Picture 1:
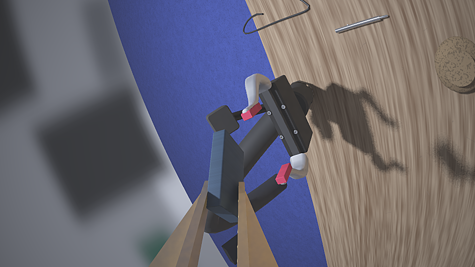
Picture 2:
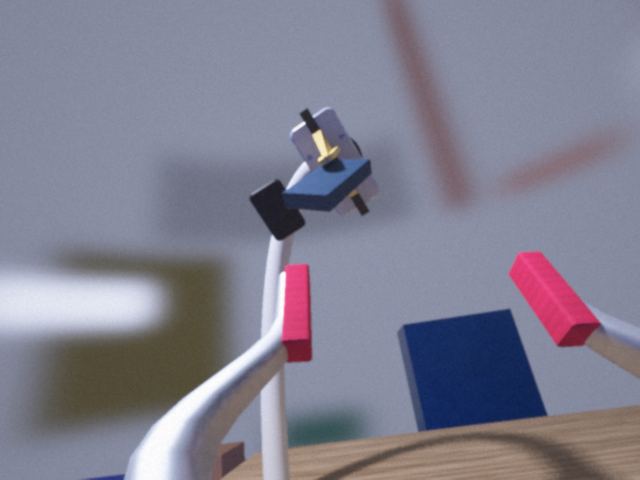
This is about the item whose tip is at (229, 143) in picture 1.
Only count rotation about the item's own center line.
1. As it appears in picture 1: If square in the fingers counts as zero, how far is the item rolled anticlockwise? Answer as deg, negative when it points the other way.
26
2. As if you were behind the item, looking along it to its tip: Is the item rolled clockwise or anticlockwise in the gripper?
Anticlockwise
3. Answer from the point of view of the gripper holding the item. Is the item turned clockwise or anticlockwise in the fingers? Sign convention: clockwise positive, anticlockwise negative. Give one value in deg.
-26
